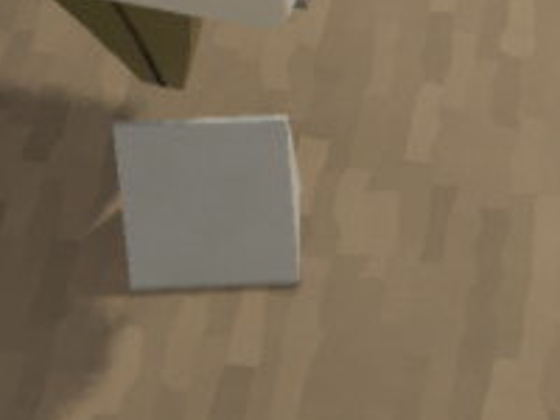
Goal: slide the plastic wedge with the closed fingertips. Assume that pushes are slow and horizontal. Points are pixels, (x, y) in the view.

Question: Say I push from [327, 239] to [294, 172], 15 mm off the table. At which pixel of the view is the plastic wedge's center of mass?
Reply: [211, 199]

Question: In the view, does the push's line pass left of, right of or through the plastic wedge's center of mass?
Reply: Right of it

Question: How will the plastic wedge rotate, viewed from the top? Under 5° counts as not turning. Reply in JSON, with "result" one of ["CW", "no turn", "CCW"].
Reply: {"result": "CCW"}
